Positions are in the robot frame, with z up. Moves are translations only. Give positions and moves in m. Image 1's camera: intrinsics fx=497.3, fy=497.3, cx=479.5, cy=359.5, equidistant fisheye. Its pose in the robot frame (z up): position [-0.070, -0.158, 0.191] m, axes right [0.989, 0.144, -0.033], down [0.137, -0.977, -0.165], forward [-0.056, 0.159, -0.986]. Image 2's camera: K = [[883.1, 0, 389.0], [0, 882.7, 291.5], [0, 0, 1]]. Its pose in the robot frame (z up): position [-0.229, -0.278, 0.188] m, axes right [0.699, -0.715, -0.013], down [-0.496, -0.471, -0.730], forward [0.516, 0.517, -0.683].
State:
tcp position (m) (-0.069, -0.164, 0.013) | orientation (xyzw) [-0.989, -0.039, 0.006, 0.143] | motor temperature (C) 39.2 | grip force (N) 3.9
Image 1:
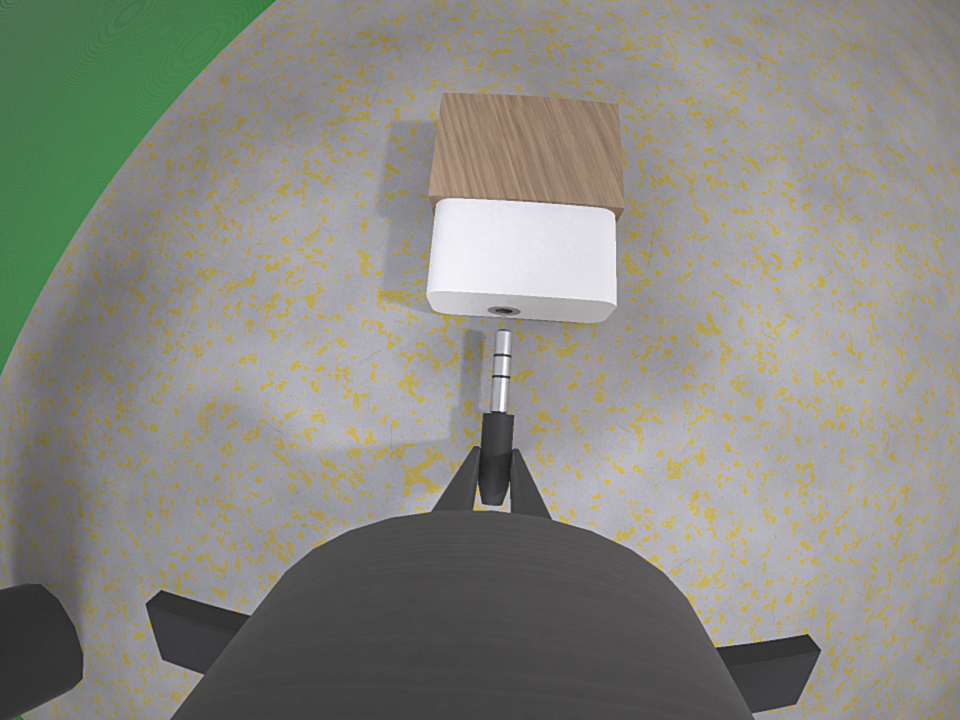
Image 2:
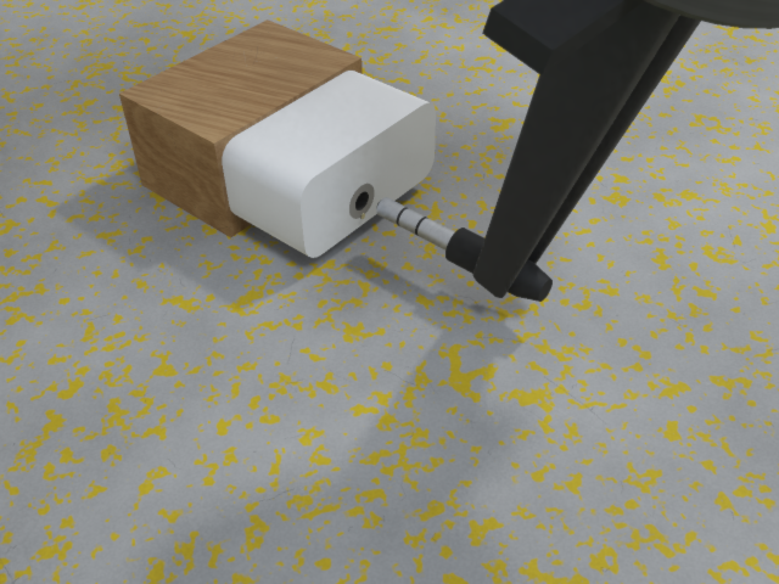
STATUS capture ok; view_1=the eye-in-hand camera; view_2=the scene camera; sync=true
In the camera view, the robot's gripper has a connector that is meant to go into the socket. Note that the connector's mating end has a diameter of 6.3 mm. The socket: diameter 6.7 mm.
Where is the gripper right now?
(-0.069, -0.164, 0.013)
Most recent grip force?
3.9 N
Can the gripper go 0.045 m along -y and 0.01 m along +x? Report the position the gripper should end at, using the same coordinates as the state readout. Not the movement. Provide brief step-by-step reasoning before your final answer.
Now at (-0.069, -0.164, 0.013)
Move by (0.010, -0.045, 0.000)
x: -0.069 + 0.010 = -0.059
y: -0.164 - 0.045 = -0.209
z: 0.013 + 0.000 = 0.013
So: (-0.059, -0.209, 0.013)
